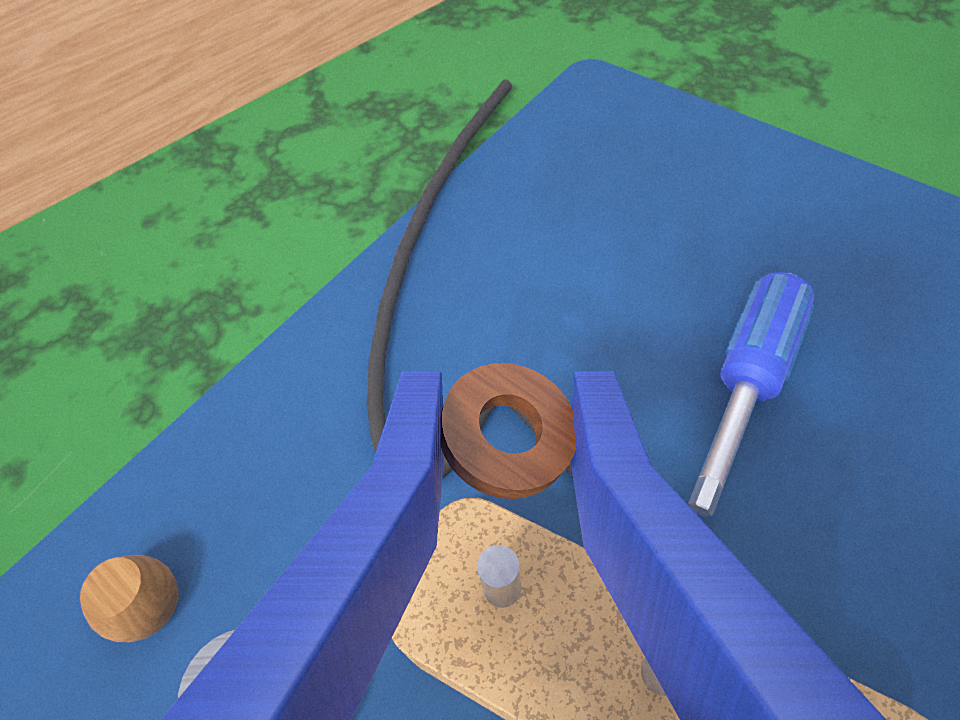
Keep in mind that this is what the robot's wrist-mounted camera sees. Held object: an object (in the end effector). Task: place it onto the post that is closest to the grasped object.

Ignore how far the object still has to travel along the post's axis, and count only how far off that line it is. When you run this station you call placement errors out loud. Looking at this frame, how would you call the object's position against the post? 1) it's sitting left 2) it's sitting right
2
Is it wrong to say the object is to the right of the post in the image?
No
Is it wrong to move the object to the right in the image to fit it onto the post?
Yes
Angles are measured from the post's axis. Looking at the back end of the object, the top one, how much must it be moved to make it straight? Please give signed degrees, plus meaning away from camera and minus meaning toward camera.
+3°
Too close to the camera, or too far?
Too far.
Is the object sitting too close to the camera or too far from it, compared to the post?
Too far
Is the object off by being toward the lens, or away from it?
Away from the lens, 14.2 mm.
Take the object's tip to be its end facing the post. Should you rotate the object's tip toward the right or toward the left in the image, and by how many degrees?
Toward the right, 16°
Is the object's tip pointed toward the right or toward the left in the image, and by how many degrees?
Toward the left, 16°
